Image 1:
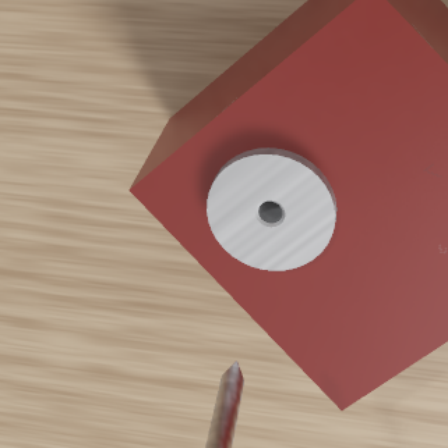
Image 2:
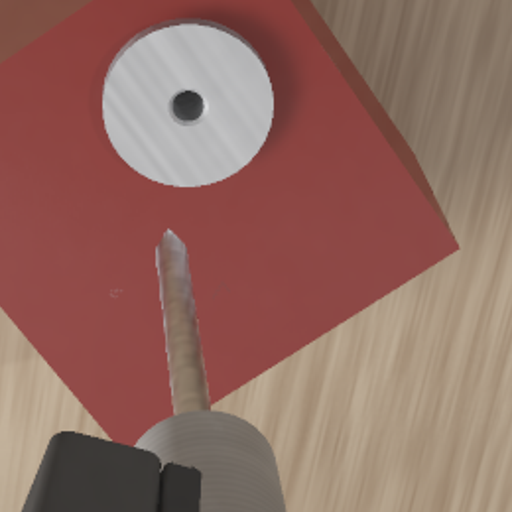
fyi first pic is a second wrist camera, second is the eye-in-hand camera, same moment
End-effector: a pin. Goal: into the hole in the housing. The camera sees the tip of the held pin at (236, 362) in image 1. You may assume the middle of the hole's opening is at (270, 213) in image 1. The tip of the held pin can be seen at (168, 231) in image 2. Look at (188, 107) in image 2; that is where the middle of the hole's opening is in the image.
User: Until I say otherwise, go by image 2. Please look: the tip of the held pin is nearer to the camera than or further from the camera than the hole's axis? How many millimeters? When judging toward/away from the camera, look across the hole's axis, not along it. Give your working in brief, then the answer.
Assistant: Image 2: tip at (168, 231), hole at (188, 107)
Image 1: tip at (236, 362), hole at (270, 213)
Let g be the gap along the axis, d the offset away from image 2's camera, and s the offset to the right in image 2
s ≈ -3.1 mm
In image 2 it looks 9.9 mm out along the axis: 0.33 g + 0.94 d + 0.03 s = 9.9
In image 1 it looks 16.8 mm out along the axis: 0.44 g - 0.43 d - 0.79 s = 16.8
Solving: g = 32.0 mm, d = -0.6 mm
Answer: 0.6 mm nearer
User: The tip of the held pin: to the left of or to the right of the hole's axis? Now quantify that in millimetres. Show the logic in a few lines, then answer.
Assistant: Tip at (168, 231), hole at (188, 107)
Gap along the axis ≈ 32.1 mm
Pushed straight in, it lands at (157, 105)
Its miss has a component of 30.6 px to the left
Scale that way ≈ 9.97 px/mm
Offset = 30.6 / 9.97 = 3.1 mm
Answer: 3.1 mm left
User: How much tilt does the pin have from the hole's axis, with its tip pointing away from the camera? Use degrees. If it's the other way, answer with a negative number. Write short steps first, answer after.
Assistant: If it were straight, the pin would be seen about 23° from end-on
It's seen about 26° from end-on
Its rear end leans 26 - 23 = 3° further from the camera, so its tip points nearer to the camera
Answer: -3
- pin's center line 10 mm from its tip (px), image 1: (225, 413)
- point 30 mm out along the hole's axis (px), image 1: (237, 327)
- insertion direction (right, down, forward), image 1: [0.28, -0.30, 0.91]
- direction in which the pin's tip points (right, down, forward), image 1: [0.24, -0.27, 0.93]
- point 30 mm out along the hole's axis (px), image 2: (204, 223)
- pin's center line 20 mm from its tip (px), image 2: (184, 352)
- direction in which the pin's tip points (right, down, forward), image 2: [-0.10, -0.43, 0.90]
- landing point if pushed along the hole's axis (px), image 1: (271, 234)
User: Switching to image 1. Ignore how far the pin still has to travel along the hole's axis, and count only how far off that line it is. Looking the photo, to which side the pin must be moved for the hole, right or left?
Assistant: Left
